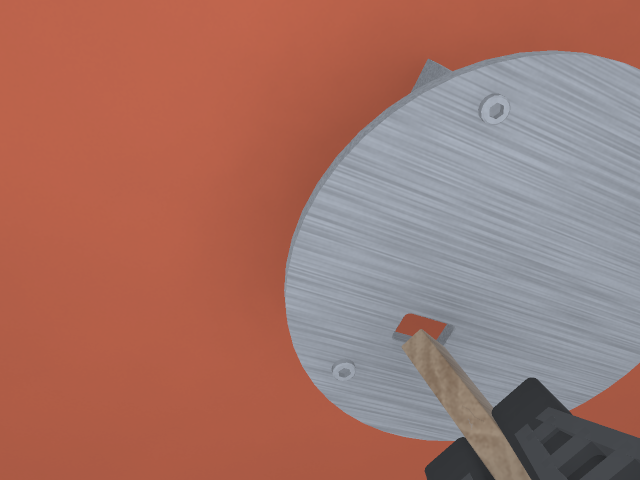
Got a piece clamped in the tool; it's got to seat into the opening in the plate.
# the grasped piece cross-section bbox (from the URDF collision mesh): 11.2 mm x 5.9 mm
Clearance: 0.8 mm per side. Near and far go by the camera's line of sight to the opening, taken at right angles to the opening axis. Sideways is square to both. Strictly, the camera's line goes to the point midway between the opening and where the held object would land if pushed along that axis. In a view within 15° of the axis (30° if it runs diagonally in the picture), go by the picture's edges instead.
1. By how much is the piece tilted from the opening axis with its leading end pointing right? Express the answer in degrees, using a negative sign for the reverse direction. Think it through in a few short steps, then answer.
Leading end at (423, 347)
30 mm back along its center line: (512, 465)
If it were straight, that would be at (479, 465)
The difference has a component of 31.0 px right
At about 5.9 px/mm, that's 31.0 / 5.9 = 5.3 mm
Its tail end leans asin(5.3 / 30) = 10° that way, so its leading end points left
So: -10
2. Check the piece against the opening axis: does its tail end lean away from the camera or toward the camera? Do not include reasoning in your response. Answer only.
away
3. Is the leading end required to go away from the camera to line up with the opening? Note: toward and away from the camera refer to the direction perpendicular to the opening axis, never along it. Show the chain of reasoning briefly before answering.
Leading end at (423, 347), opening at (423, 333)
Gap along the axis ≈ 2.7 mm
Pushed straight in, it lands at (419, 339)
Its miss has a component of 4.1 px away from the camera
Scale that way ≈ 3.37 px/mm
Offset = 4.1 / 3.37 = 1.2 mm
So: no
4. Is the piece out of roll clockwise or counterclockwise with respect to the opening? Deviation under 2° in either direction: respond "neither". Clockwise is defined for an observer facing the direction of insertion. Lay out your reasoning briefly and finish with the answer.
Across its leading end, its midline runs from (413, 356) to (433, 338)
Matched to the opening, that would run from (417, 357) to (430, 337)
So it's rolled about 24° clockwise
So: clockwise
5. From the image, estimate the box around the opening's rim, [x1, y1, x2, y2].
[391, 312, 456, 352]
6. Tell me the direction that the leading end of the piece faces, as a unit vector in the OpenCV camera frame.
[-0.36, -0.52, 0.77]
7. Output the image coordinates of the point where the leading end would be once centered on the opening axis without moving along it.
(427, 341)
